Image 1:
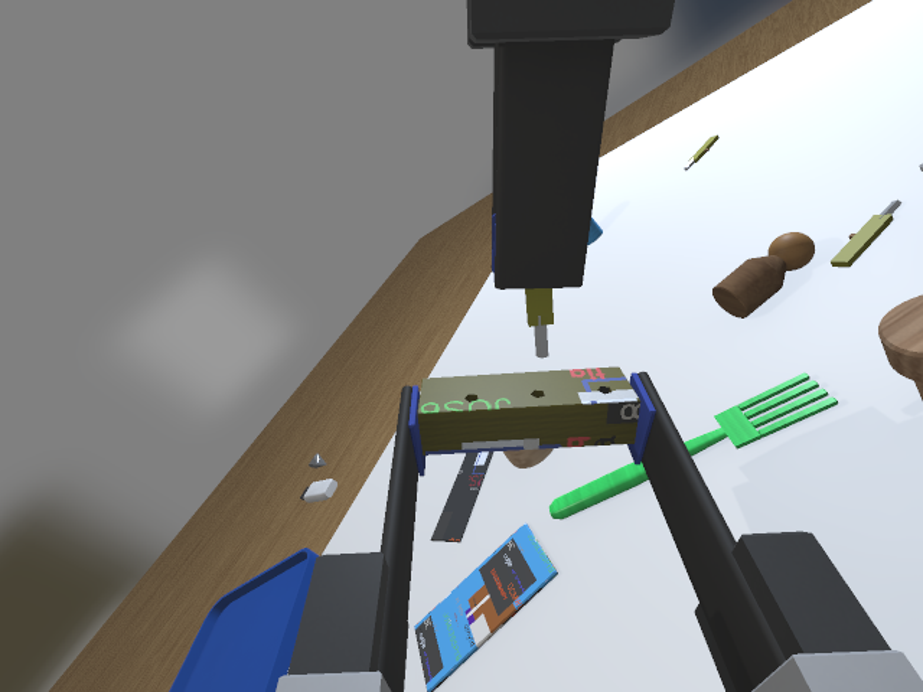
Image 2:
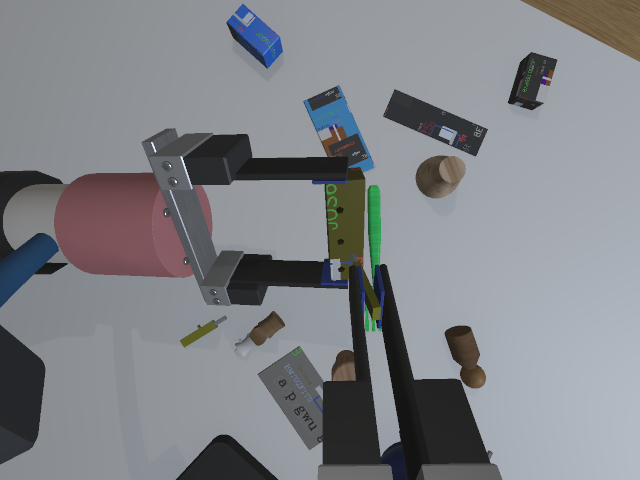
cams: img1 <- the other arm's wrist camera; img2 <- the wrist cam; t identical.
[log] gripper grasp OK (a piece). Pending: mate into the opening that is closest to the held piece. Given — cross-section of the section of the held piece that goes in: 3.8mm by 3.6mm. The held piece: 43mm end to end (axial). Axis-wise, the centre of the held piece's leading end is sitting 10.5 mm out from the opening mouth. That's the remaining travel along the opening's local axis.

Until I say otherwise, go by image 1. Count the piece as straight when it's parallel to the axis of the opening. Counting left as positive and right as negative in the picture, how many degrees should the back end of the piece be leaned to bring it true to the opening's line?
-4°
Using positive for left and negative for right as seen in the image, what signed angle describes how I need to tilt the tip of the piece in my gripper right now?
4°
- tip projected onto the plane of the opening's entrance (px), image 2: (348, 244)
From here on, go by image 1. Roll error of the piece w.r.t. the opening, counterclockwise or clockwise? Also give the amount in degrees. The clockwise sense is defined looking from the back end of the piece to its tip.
Can't tell exactly from this view: probably between 29° clockwise and 6° counterclockwise. I'd look again from closer, or from another side.
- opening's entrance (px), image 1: (537, 393)
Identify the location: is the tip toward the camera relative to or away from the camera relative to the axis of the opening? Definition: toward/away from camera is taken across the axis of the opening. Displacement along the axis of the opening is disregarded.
away
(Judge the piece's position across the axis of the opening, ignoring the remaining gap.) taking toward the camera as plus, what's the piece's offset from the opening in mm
-4.9 mm
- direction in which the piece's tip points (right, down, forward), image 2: [-0.15, -0.51, 0.84]
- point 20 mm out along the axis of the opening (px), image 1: (538, 335)
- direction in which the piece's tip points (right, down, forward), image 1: [0.13, 0.92, 0.37]
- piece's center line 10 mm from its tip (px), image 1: (540, 324)
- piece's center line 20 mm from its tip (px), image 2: (361, 279)
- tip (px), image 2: (351, 255)
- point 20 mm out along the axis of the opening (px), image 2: (345, 264)
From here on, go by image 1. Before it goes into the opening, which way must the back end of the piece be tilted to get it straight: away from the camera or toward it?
The back end must be tilted 5° toward the camera.
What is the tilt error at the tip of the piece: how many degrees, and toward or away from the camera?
5° toward the camera
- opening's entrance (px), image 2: (340, 241)
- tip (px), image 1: (542, 355)
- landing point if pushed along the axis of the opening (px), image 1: (542, 385)
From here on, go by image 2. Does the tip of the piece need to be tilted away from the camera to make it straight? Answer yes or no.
no
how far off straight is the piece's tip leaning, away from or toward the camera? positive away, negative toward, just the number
+2°
